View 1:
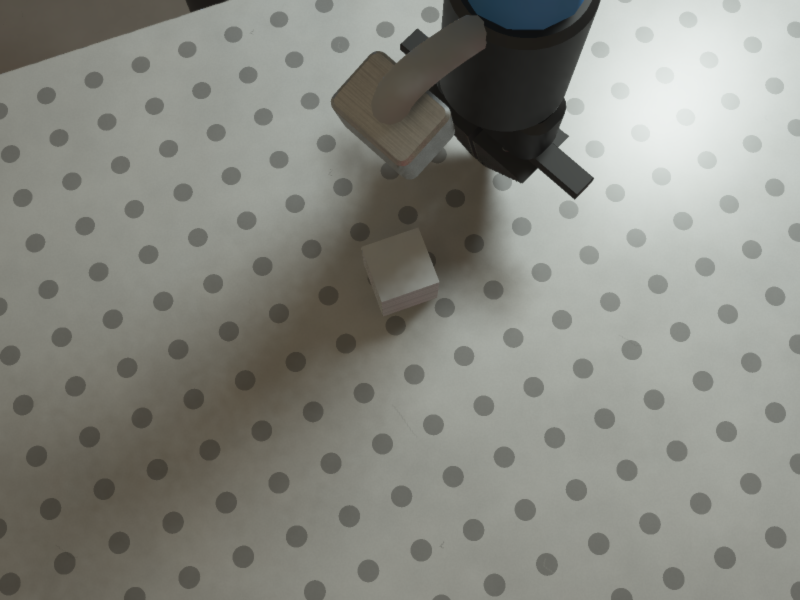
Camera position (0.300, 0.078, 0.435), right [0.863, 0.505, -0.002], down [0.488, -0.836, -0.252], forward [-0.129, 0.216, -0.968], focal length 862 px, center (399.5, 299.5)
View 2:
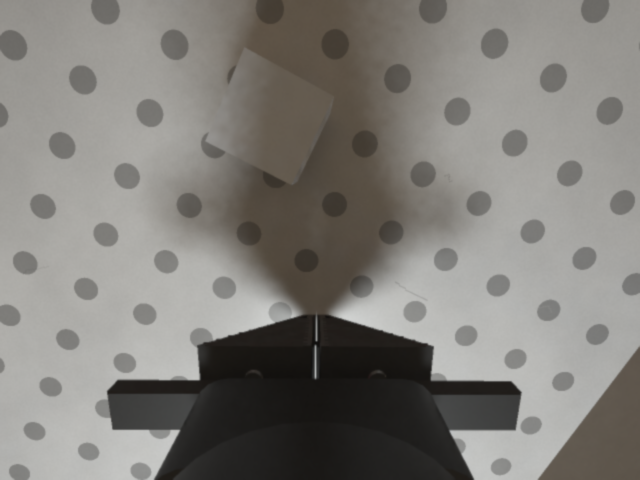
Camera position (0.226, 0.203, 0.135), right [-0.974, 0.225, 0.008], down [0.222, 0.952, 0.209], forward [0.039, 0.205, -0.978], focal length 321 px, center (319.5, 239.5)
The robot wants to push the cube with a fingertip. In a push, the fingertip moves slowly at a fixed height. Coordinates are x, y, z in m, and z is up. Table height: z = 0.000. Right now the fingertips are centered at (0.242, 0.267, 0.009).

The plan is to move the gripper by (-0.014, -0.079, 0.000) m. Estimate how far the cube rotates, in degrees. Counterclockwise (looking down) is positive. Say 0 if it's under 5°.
26

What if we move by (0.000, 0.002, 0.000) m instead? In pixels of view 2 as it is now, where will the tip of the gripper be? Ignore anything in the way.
(317, 332)

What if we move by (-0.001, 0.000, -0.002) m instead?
(317, 326)

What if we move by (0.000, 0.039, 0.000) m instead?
(335, 406)
